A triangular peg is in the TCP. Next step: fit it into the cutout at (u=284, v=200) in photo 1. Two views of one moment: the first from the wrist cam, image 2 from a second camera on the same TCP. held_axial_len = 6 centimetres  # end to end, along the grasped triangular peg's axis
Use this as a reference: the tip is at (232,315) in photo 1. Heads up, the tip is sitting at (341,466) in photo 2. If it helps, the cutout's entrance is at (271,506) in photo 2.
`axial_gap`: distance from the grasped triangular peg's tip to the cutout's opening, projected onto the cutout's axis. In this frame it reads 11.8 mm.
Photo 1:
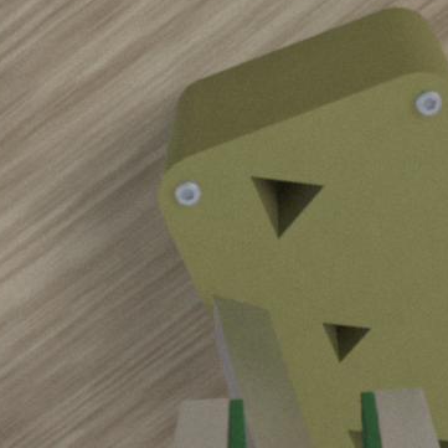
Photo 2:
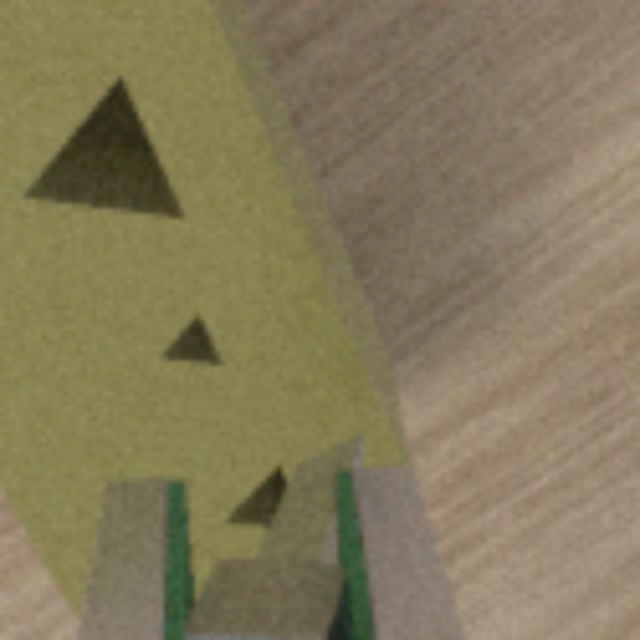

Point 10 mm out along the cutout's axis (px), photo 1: (285,227)
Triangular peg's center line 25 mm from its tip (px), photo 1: (265,431)
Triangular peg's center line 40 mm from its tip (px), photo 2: (289,607)
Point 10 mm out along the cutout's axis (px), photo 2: (273,549)
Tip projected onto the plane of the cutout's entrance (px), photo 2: (334,418)
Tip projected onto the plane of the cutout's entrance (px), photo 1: (233,279)
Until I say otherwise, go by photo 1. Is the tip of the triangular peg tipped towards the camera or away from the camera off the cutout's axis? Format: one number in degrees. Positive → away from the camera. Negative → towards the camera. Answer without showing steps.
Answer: -11
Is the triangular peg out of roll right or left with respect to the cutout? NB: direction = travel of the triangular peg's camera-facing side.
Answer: Right
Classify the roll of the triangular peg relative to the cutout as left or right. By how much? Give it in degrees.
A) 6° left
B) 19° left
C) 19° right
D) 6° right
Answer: C
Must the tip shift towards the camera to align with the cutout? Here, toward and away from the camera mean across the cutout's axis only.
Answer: Yes
